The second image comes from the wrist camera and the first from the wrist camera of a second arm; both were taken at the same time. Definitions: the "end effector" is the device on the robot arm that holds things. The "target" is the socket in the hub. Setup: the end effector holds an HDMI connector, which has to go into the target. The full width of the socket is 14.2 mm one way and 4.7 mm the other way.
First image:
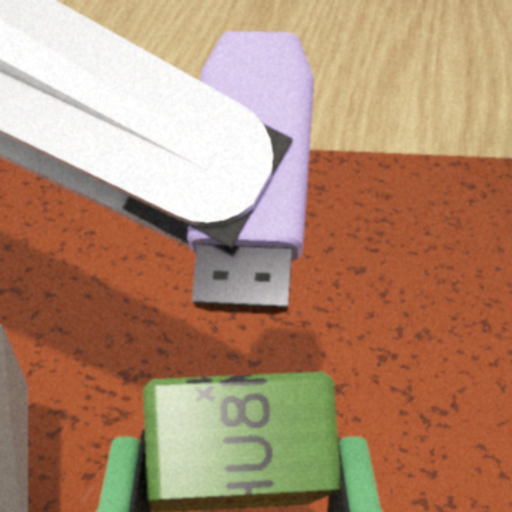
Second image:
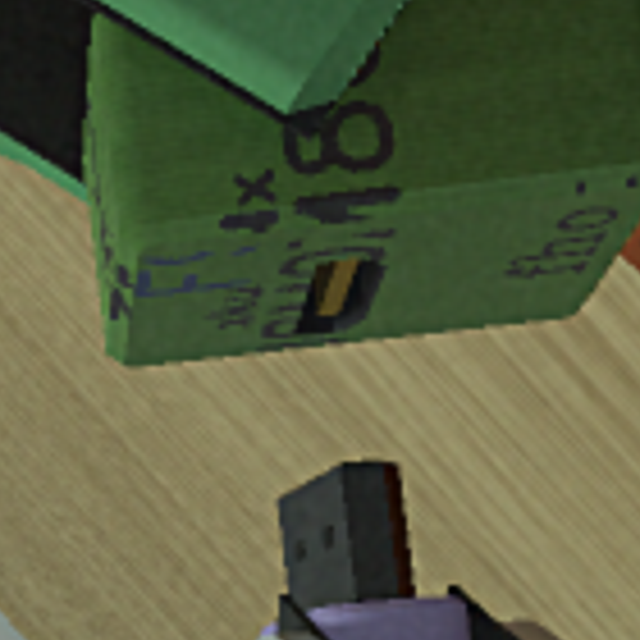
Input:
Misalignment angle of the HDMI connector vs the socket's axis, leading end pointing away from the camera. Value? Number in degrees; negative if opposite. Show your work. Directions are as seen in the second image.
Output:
Leading end at [340, 476]
10 mm back along its center line: [358, 627]
If it were straight, that would be at [361, 624]
The difference has a component of 4.0 px away from the camera
At about 3.03 px/mm, that's 4.0 / 3.03 = 1.3 mm
Its back end leans asin(1.3 / 10) = 7° that way, so its leading end points toward the camera
=> -7
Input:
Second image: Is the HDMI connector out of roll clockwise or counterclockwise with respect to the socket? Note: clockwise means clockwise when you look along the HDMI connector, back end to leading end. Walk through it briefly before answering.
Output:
Across its leading end, its midline runs from [306, 479] to [374, 473]
Matched to the socket, that would run from [304, 480] to [375, 473]
So it's rolled about 9° clockwise
=> Clockwise
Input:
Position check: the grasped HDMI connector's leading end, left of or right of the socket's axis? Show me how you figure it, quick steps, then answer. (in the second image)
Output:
Leading end at [340, 476], socket at [340, 297]
Gap along the axis ≈ 12.4 mm
Pushed straight in, it lands at [314, 300]
Its miss has a component of 25.7 px left
Scale that way ≈ 15.7 px/mm
Offset = 25.7 / 15.7 = 1.6 mm
=> Left
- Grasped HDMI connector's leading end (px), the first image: [240, 309]
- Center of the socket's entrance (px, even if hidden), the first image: [244, 393]
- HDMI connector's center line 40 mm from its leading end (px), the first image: [260, 53]
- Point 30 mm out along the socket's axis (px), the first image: [232, 198]
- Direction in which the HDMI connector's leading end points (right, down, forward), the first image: [-0.07, 0.99, -0.11]
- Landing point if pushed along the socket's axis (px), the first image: [245, 391]
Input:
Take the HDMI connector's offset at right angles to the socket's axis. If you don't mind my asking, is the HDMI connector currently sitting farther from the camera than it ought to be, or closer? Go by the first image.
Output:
closer
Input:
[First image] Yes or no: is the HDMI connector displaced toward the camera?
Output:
Yes
